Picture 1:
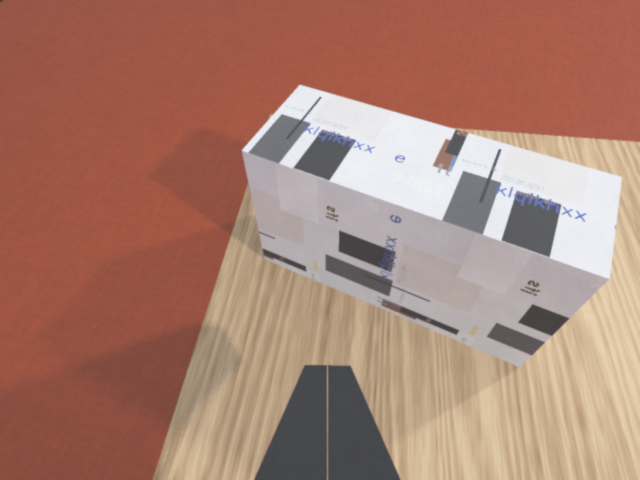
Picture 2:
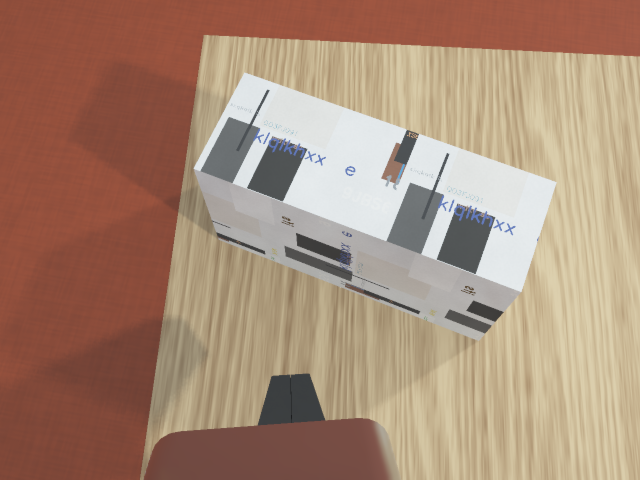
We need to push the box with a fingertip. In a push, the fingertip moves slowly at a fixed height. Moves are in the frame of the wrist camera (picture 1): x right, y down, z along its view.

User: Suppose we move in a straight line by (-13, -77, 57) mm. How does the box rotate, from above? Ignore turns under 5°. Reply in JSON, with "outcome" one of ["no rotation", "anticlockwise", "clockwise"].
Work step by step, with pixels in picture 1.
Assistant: The push goes from (327, 382) to (296, 167).
In picture 1, it goes mostly up.
The center of mass is at (409, 225). Projected to the push's height, it's at (415, 202).
The push's line passes left of the center of mass.
Pushing up, left of the center of mass, turns it clockwise.
Answer: {"outcome": "clockwise"}

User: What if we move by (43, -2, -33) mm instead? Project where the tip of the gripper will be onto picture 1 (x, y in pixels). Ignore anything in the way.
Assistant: (512, 419)

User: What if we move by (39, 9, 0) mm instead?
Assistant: (451, 410)

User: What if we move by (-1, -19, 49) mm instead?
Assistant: (323, 299)

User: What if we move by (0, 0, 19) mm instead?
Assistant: (326, 364)

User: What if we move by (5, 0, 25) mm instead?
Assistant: (338, 360)

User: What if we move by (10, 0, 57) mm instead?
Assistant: (346, 340)

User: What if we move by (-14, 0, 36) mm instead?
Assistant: (290, 352)

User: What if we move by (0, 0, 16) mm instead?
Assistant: (327, 367)
